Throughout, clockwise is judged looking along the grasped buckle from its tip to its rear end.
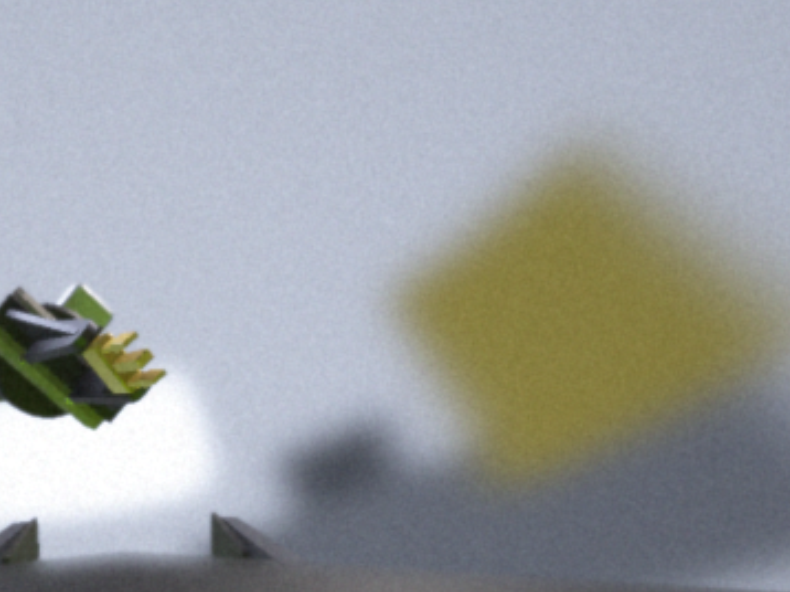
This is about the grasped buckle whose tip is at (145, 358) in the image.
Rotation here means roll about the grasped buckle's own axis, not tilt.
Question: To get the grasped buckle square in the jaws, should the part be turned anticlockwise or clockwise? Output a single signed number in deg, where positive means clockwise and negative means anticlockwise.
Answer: -8
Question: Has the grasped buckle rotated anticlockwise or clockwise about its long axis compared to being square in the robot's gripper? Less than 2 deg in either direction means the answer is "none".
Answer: clockwise
